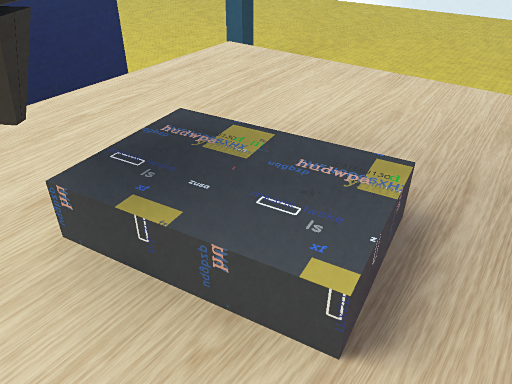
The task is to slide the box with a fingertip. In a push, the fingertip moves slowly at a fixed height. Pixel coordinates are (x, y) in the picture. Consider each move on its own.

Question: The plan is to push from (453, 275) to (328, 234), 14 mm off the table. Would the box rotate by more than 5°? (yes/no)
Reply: no

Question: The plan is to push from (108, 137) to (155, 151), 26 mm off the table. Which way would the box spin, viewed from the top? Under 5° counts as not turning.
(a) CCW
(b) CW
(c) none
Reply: c

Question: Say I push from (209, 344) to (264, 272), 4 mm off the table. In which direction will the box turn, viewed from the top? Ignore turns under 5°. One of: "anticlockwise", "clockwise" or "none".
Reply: anticlockwise

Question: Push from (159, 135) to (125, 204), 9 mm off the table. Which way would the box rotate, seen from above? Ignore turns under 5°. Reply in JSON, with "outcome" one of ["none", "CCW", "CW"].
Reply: {"outcome": "CCW"}

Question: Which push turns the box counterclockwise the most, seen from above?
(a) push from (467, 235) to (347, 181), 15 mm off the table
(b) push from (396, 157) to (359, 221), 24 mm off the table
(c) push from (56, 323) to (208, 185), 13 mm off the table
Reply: (a)

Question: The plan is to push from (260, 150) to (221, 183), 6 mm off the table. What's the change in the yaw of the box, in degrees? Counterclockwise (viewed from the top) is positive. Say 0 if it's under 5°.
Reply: 19

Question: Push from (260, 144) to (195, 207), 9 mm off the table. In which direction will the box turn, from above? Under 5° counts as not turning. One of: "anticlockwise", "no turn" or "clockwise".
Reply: anticlockwise
